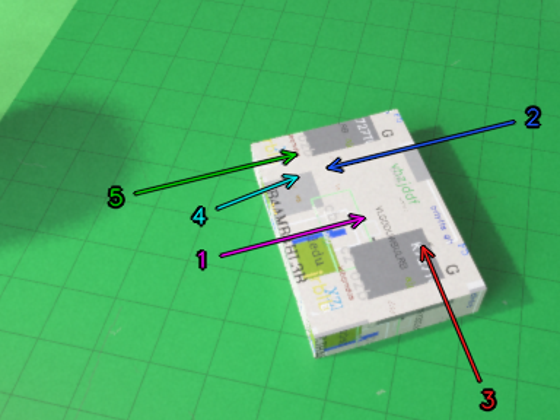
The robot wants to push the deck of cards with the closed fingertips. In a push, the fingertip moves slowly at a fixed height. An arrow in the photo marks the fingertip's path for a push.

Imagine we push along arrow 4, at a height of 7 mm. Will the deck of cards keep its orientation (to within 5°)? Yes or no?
No

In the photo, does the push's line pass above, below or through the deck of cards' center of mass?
Above it

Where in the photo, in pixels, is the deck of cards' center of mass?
[359, 224]

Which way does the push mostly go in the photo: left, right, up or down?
right

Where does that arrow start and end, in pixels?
From [217, 208] to [296, 177]
